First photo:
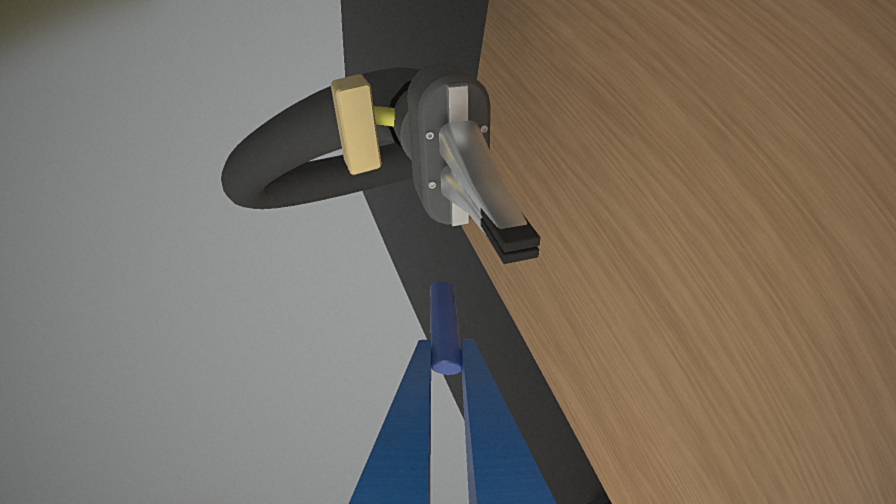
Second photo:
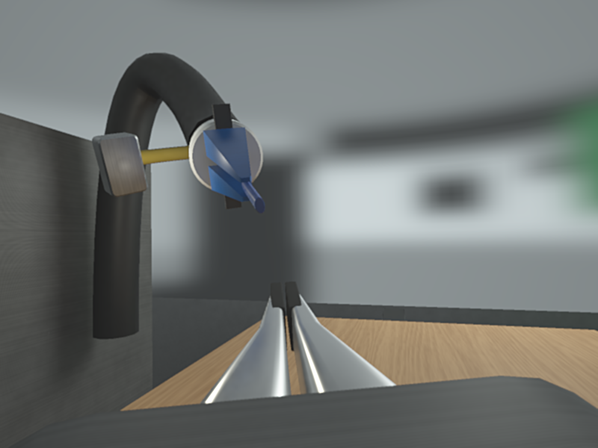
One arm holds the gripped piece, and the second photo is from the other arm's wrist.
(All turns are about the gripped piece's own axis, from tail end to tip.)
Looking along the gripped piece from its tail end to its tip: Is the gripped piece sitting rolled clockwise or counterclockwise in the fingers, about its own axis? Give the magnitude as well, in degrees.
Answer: 7° clockwise
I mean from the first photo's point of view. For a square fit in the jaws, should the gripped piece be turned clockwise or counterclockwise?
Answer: Counterclockwise
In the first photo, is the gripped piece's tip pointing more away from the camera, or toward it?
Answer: Away
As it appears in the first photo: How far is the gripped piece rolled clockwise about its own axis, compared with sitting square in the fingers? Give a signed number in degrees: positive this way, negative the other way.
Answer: +7
